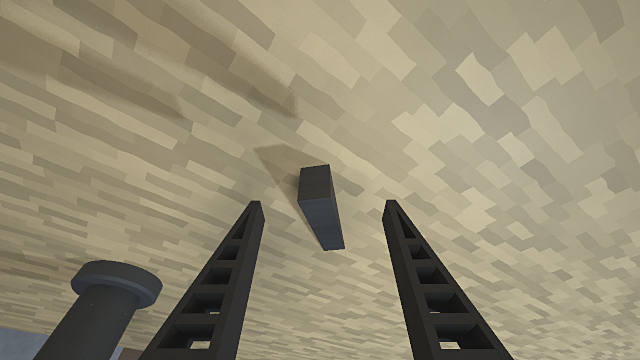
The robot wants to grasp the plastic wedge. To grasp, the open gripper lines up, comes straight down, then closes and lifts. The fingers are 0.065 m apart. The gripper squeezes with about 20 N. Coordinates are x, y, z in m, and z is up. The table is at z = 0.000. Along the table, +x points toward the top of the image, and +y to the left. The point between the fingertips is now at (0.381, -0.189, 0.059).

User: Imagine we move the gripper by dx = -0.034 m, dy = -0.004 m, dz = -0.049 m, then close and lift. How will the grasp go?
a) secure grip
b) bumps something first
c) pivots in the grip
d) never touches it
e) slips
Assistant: a

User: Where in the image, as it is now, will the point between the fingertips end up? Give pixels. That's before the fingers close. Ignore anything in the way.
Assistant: (327, 192)

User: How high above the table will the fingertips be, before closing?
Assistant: 0.010 m
